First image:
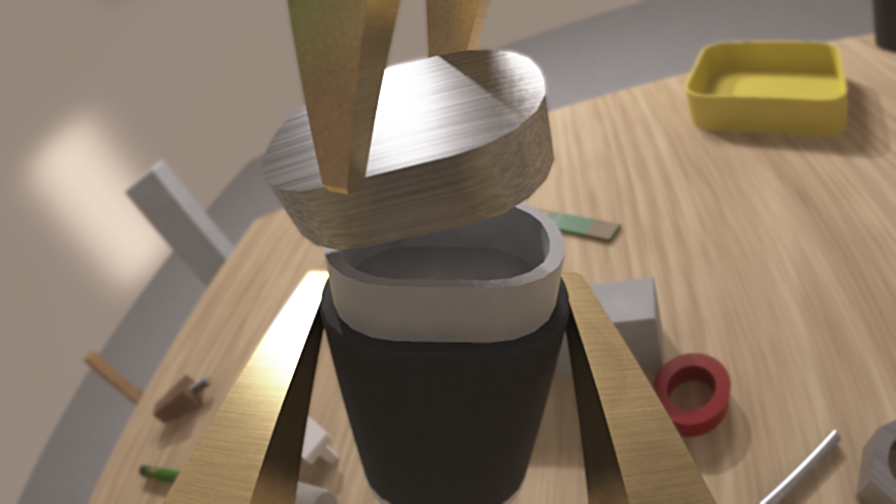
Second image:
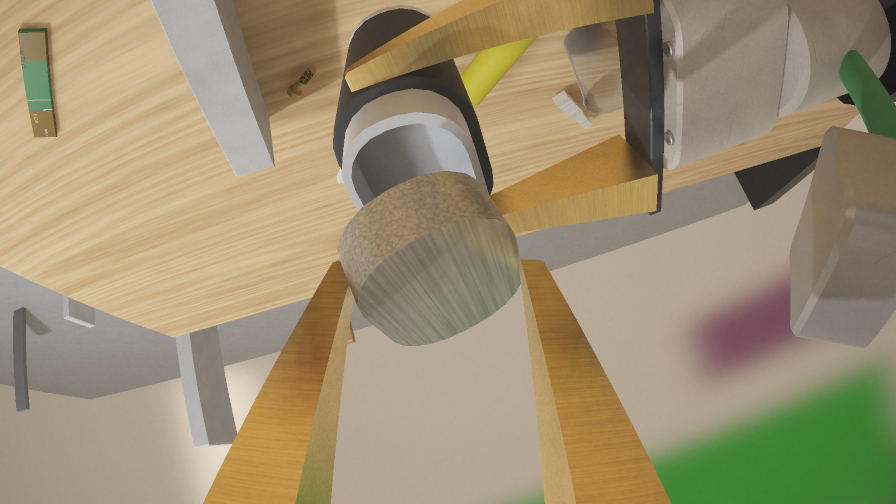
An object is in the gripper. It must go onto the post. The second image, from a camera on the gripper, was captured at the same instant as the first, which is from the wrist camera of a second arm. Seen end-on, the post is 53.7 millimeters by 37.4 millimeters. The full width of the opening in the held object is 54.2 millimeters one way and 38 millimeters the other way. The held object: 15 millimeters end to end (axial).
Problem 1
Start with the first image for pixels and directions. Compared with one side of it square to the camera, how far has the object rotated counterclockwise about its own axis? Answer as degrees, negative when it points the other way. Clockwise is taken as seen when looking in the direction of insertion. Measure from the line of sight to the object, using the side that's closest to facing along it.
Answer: -13
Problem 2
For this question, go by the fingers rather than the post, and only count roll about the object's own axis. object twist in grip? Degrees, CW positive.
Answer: -15°
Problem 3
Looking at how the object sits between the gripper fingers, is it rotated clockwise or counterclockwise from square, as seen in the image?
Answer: Counterclockwise
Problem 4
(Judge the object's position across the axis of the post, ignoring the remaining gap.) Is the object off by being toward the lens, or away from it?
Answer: Away from the lens, 2 mm.
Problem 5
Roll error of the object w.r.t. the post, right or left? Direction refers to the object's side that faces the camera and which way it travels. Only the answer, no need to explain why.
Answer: Right
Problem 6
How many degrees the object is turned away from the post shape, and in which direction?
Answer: 2° counterclockwise
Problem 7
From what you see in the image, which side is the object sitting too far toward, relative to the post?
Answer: The left
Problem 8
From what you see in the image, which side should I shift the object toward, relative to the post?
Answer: The right
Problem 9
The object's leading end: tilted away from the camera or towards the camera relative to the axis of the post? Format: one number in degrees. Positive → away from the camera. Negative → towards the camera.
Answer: 13
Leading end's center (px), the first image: (417, 168)
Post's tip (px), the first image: (444, 234)
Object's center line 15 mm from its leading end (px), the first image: (395, 109)
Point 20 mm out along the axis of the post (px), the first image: (444, 150)
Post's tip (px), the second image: (421, 196)
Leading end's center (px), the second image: (426, 248)
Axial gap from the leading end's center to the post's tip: 15 mm
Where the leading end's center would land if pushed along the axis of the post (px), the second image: (421, 212)
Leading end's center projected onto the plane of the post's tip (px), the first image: (420, 230)
